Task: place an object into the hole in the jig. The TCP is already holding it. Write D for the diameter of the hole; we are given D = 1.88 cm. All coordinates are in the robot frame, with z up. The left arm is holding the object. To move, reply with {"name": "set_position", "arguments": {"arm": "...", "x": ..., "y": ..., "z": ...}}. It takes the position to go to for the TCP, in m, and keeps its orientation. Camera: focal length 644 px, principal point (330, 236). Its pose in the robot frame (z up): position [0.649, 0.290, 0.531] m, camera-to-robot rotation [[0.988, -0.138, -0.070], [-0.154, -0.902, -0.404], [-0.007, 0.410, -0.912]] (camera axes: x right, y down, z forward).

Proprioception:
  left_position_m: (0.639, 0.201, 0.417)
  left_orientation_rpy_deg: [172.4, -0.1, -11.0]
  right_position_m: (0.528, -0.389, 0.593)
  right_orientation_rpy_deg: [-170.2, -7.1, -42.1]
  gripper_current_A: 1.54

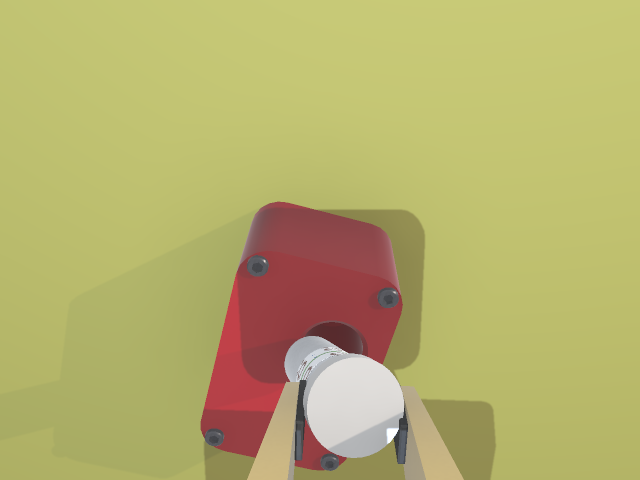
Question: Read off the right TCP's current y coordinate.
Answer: -0.389 m

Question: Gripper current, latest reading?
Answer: 1.54 A
